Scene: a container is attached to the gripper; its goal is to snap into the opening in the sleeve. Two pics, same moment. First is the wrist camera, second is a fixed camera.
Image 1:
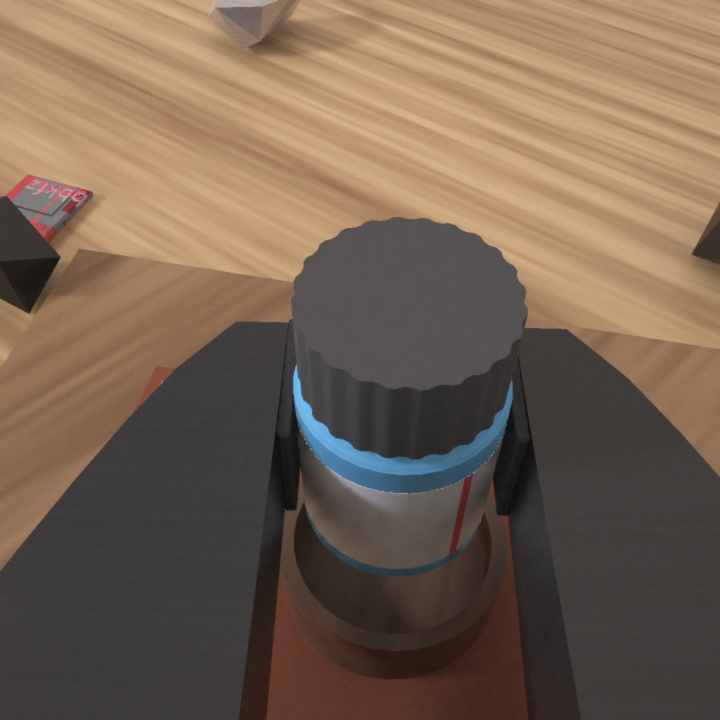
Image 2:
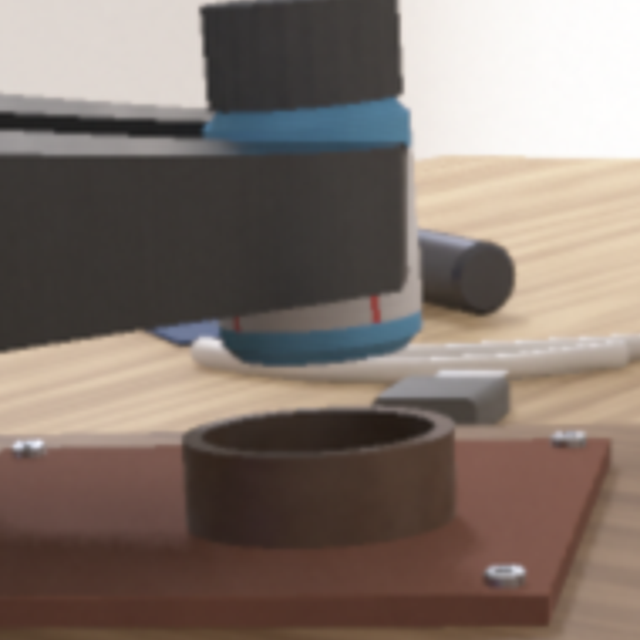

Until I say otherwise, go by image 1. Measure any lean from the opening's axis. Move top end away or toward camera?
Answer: away
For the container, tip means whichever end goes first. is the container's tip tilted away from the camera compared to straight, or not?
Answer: yes
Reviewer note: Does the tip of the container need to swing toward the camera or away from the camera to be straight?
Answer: The tip needs to swing 2° toward the camera.
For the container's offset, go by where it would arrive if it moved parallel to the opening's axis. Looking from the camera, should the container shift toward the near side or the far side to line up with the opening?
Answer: Near side
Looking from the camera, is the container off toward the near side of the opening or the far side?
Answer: Far side
